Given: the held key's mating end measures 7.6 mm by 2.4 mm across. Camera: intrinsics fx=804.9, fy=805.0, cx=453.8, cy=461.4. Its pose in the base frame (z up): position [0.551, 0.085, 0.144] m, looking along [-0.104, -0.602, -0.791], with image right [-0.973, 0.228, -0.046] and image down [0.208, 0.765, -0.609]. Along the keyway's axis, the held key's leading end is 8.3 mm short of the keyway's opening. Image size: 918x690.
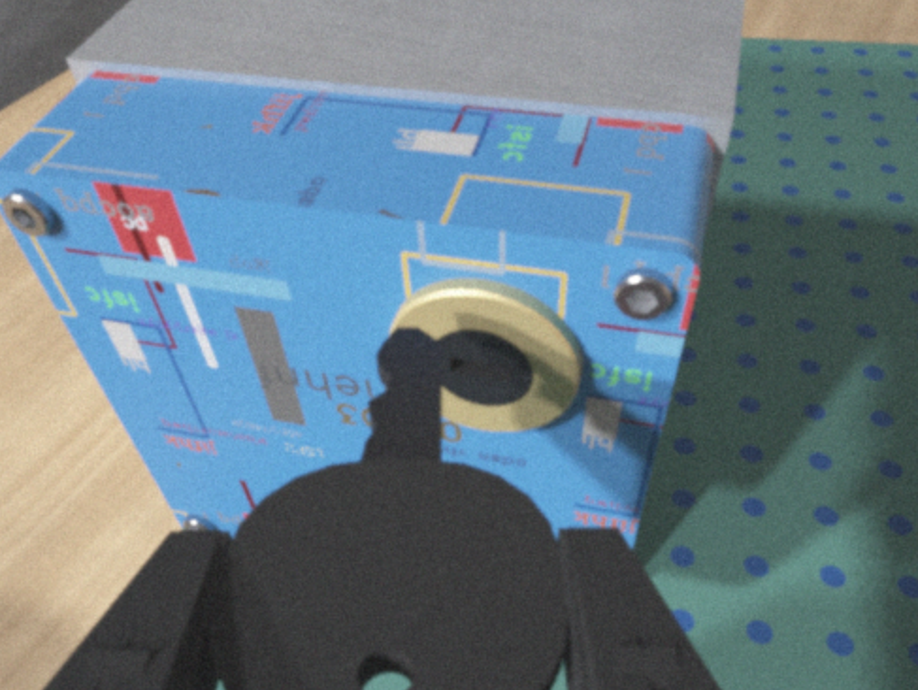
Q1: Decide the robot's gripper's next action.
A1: Swing the held key's tail end 12 deg to the left and 12 deg further from the camera, pivoting on its leading end. Move the held key 9.4 mm to the right and 10.0 mm further from the camera. Then slide it straight in.
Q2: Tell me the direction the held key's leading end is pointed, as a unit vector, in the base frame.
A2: [-0.21, -0.97, -0.13]
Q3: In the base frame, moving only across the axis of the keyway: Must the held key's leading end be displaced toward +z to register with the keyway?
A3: No
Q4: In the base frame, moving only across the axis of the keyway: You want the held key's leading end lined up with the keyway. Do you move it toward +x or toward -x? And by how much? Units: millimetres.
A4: 5.3 mm -x
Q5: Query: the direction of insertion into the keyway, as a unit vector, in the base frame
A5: [-0.47, -0.88, 0.00]
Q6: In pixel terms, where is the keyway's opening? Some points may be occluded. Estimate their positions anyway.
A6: (480, 369)
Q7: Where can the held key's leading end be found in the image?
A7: (407, 335)
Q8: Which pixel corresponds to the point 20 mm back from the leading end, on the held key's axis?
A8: (400, 464)
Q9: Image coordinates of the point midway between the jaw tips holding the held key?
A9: (396, 550)
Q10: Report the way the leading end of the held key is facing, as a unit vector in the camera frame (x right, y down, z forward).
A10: [-0.01, -0.70, 0.71]
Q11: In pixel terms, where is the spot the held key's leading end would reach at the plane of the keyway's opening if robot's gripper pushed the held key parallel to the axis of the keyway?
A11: (428, 286)
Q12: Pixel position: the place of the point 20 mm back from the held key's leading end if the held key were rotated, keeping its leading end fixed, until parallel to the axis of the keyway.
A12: (347, 479)
